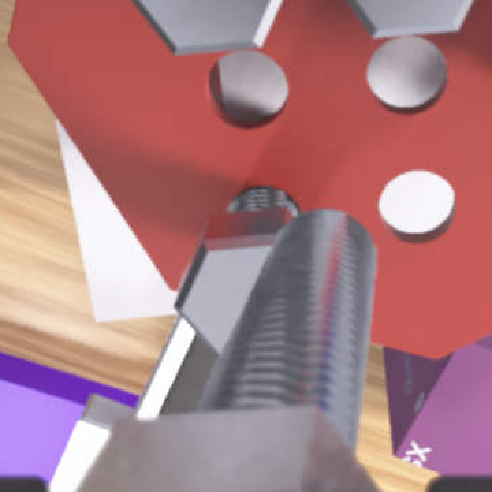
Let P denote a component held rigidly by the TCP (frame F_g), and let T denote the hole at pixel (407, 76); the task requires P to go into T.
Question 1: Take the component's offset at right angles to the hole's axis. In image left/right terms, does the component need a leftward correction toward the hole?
No
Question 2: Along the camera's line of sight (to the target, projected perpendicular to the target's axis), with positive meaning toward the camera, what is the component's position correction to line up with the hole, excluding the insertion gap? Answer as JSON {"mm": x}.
{"mm": 8.5}
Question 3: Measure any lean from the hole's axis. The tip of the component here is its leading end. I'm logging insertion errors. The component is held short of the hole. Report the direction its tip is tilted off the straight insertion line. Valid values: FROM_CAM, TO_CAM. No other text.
FROM_CAM
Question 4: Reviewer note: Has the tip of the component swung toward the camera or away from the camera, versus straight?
The tip has swung 8° away from the camera.
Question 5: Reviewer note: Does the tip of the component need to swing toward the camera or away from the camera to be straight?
The tip needs to swing 8° toward the camera.
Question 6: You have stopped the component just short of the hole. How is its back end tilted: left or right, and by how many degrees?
Left, 3°
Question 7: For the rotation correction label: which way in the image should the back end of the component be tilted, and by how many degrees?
Right, 3°
